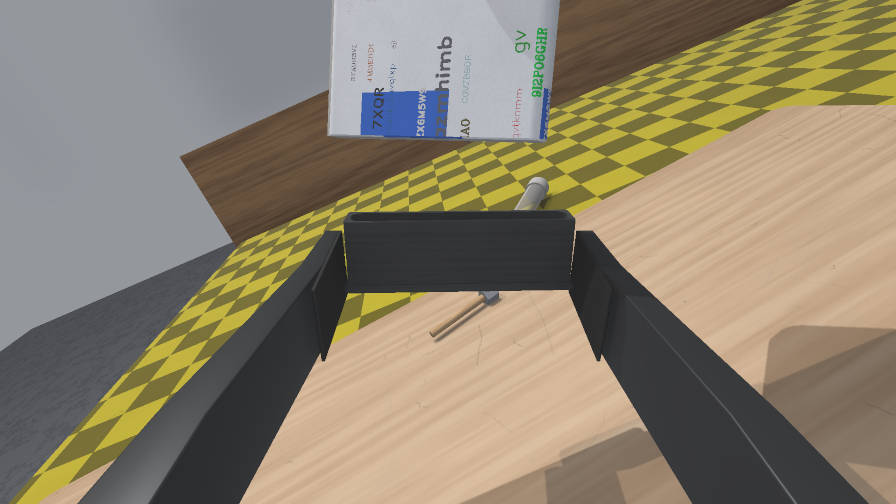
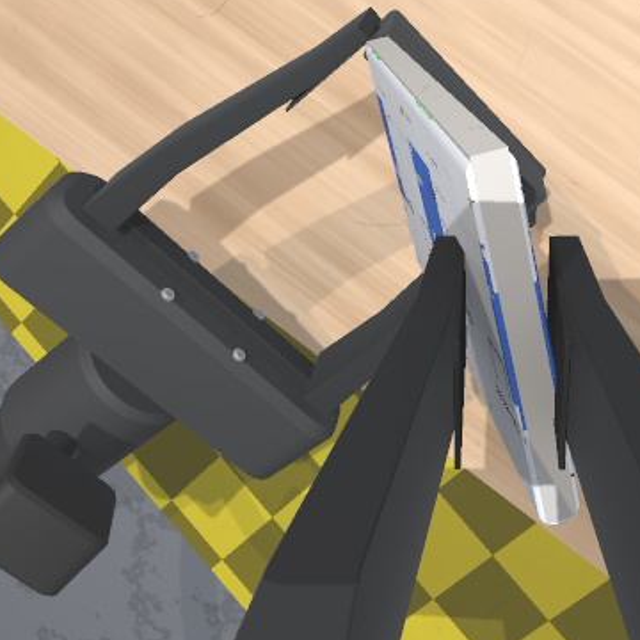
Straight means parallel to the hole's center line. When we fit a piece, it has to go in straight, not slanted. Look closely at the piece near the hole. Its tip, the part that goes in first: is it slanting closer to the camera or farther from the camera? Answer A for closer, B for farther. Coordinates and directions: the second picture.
B

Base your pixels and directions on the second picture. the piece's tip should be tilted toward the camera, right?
yes

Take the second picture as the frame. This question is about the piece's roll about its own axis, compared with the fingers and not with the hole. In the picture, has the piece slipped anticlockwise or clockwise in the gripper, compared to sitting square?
anticlockwise

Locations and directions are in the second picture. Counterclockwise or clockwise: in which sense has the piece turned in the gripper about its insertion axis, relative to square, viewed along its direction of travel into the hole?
Counterclockwise

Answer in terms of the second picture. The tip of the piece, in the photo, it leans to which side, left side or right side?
left

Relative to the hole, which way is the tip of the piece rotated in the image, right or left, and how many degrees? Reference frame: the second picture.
Left, 12 degrees

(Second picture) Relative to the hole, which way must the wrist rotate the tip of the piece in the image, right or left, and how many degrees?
Right, 12 degrees

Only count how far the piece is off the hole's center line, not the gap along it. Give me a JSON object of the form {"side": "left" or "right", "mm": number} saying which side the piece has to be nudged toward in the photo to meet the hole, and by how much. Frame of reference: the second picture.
{"side": "right", "mm": 14.7}

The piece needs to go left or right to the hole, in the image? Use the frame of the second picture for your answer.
Right

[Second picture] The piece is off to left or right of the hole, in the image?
Left

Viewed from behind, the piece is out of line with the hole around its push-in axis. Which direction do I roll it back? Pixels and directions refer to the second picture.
Counterclockwise

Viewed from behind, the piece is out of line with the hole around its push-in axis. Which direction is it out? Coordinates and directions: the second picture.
Clockwise

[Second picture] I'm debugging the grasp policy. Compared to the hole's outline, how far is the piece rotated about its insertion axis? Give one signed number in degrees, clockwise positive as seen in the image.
31°
